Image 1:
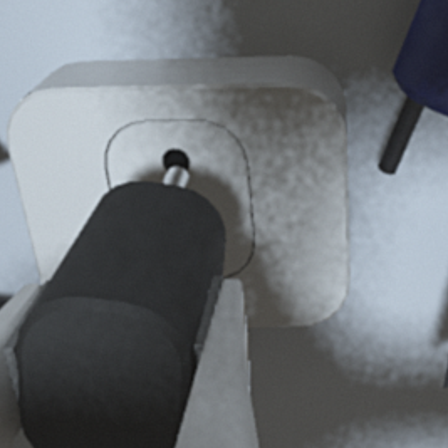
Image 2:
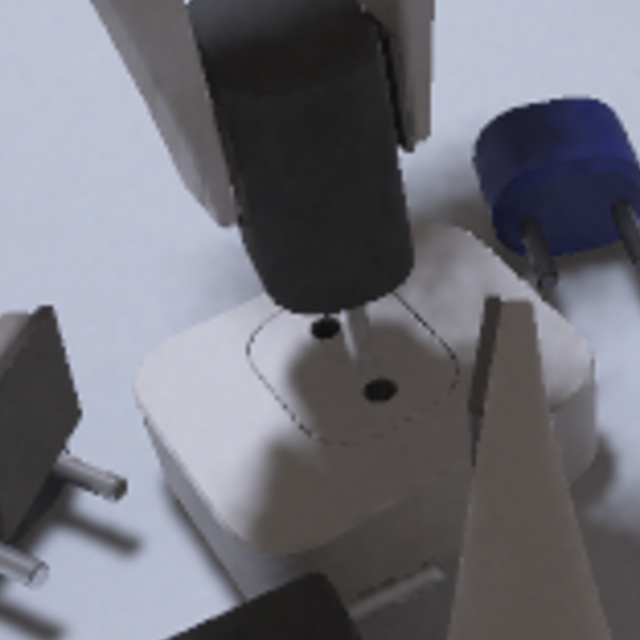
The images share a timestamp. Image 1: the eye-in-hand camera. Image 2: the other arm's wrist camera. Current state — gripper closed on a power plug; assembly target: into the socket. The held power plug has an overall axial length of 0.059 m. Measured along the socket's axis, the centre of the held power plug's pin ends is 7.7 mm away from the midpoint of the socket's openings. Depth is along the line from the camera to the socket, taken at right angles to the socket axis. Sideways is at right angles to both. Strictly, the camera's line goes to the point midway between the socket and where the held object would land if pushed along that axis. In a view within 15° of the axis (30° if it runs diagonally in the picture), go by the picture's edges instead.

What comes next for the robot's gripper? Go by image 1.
Roll the power plug 10° counterclockwise, as seen from its back end. Then guide it straight in.
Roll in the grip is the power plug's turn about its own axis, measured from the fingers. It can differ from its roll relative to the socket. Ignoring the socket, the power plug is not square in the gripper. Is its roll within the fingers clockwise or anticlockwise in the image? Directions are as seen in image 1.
Clockwise
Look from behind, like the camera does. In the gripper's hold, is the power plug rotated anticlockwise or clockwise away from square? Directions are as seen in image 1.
It's rotated clockwise by 10 degrees.
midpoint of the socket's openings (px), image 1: (181, 204)
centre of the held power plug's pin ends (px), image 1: (175, 220)
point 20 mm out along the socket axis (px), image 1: (164, 247)
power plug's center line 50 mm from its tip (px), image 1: (117, 361)
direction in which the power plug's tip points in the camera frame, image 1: [0.00, -0.51, 0.86]
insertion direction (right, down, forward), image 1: [-0.01, -0.51, 0.86]
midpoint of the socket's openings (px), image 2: (352, 358)
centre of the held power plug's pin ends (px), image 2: (345, 326)
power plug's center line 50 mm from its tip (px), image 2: (290, 77)
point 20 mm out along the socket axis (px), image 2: (333, 272)
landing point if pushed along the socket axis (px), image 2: (352, 358)
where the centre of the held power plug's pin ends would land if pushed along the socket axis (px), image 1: (181, 204)
